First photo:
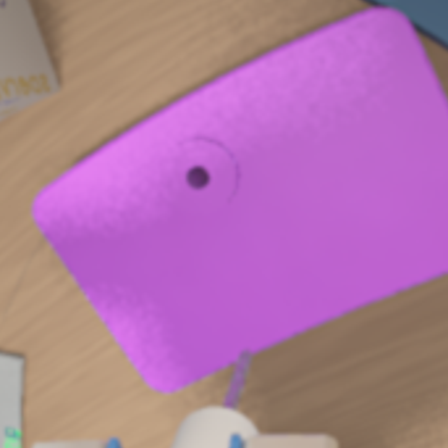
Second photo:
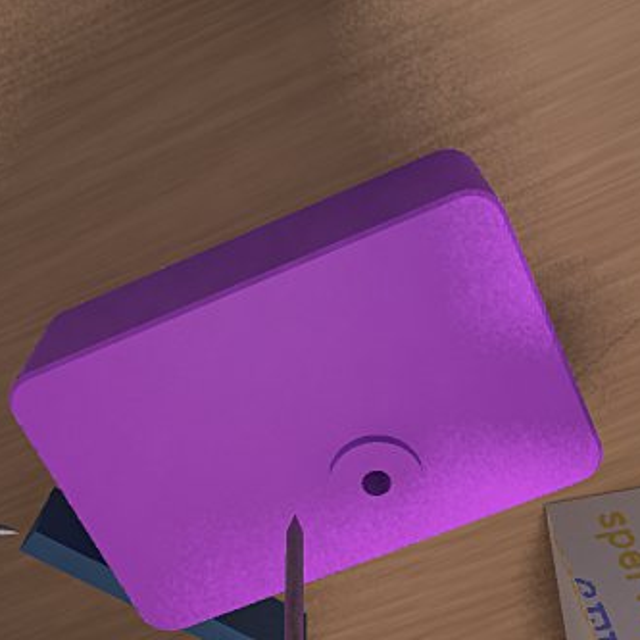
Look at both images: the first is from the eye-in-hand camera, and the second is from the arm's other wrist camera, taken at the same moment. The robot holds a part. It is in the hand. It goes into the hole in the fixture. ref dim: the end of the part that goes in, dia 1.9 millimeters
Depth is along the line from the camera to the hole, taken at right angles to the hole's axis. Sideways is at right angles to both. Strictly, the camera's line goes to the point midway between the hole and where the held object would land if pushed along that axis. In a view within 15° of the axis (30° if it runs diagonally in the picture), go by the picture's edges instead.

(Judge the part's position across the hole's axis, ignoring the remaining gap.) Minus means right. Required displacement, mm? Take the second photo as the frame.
-10.9 mm
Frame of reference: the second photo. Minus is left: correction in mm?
10.9 mm
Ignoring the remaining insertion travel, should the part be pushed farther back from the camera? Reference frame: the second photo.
Yes.
